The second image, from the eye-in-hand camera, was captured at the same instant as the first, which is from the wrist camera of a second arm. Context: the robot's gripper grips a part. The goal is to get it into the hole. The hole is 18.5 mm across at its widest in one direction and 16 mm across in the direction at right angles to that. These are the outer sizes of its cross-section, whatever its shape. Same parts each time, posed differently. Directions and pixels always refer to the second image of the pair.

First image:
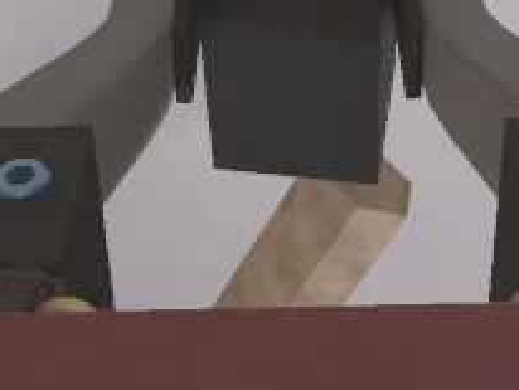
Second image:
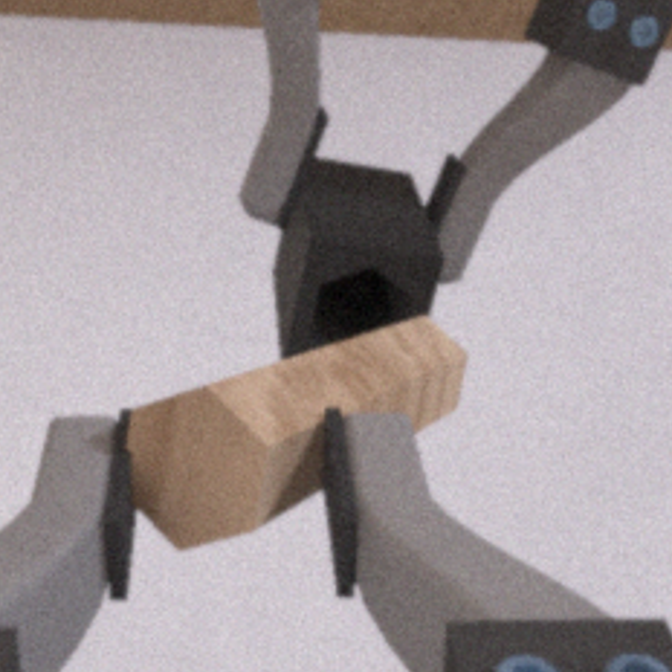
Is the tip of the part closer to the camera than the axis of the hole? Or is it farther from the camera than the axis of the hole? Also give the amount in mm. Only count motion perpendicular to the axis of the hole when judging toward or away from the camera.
5 mm farther

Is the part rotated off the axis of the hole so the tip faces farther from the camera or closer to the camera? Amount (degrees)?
25 deg farther

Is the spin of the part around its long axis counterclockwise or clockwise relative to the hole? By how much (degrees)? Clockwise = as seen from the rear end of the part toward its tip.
4 deg counterclockwise

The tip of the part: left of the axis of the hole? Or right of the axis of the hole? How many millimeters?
6 mm right

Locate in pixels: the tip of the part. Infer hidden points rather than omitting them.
[415, 370]

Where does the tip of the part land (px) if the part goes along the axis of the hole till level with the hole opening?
[404, 332]

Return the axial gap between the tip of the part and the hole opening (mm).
14

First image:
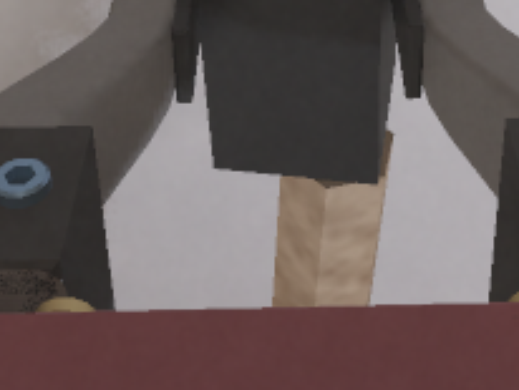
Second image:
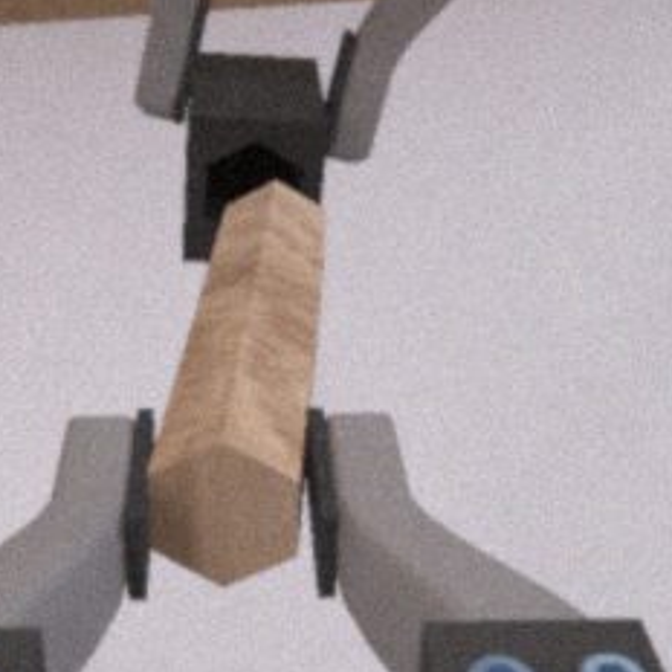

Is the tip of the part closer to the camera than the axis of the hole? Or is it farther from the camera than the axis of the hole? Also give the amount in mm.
4 mm farther

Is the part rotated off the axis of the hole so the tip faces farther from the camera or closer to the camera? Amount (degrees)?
0 deg

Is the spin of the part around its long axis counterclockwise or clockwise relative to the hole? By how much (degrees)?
3 deg counterclockwise

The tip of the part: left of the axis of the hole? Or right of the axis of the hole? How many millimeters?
3 mm right

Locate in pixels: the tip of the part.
[275, 235]

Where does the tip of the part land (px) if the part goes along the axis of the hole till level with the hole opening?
[274, 214]

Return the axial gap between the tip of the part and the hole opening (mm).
9

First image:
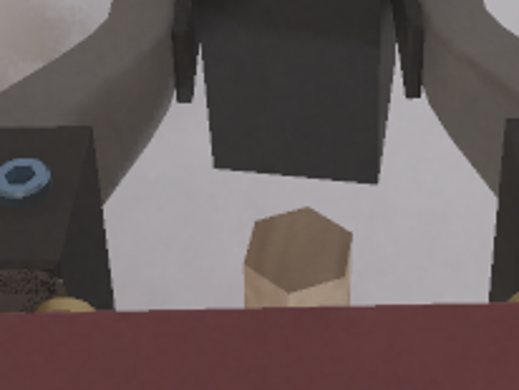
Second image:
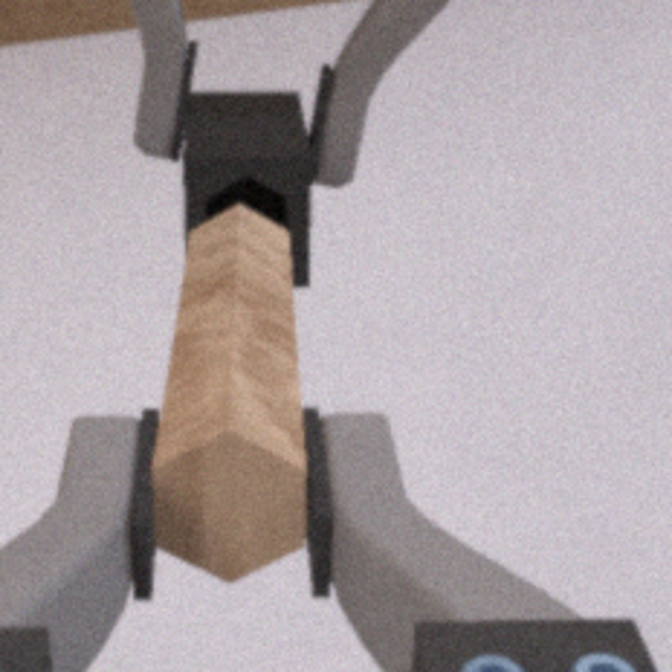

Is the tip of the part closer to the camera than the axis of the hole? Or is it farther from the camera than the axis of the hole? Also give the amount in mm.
4 mm closer

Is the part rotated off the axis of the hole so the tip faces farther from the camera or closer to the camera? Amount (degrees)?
4 deg farther

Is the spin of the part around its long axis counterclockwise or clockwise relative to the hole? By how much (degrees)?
0 deg

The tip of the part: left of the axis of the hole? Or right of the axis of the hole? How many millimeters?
2 mm left

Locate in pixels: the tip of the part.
[239, 258]

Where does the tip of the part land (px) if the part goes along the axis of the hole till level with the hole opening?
[237, 204]

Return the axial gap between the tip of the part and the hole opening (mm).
25
